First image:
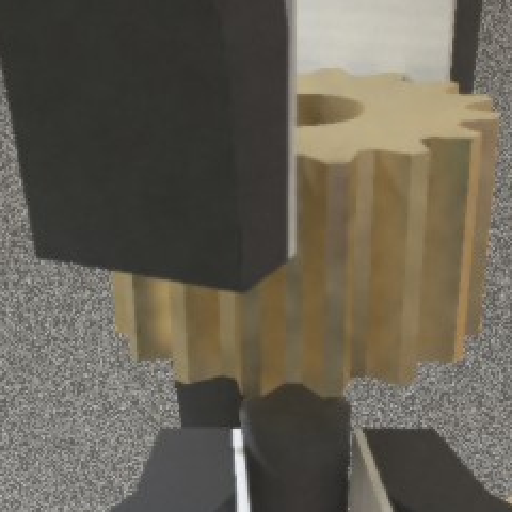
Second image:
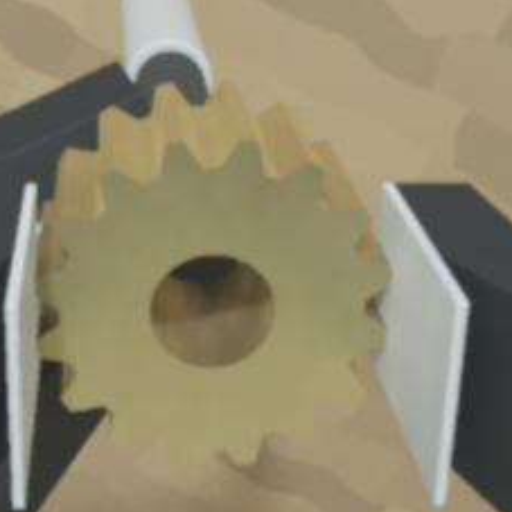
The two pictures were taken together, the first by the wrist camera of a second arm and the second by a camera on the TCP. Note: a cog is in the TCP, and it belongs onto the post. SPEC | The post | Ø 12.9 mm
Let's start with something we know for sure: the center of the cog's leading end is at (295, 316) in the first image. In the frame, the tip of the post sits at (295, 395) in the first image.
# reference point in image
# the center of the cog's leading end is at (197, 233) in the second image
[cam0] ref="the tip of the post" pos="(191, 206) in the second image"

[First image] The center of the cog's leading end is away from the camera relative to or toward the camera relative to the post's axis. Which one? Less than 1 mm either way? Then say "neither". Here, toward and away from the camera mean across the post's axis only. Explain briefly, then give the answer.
The first image: leading end at (295, 316), post at (295, 395)
The second image: leading end at (197, 233), post at (191, 206)
Let g be the gap along the axis, d the offset away from the first image's camera, and s the offset to the right in the first image
s ≈ -0.1 mm
In the first image it looks 8.8 mm out along the axis: 0.89 g + 0.45 d = 8.8
In the second image it looks 0.1 mm across the axis (right is positive): 0.97 d + 0.25 s = 0.1
Solving: g = 9.8 mm, d = 0.1 mm
So: neither
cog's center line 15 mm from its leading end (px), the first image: (296, 183)
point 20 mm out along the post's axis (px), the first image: (297, 228)
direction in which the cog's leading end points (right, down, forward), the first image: [0.03, 0.86, 0.51]
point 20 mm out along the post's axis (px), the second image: (202, 267)
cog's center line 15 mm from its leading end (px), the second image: (207, 283)
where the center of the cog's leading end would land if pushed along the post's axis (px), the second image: (192, 205)
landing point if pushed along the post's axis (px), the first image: (294, 395)
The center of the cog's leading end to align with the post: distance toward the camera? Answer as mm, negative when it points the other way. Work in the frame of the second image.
-0.1
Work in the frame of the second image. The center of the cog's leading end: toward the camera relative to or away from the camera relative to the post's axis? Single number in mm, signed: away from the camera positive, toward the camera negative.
-0.1
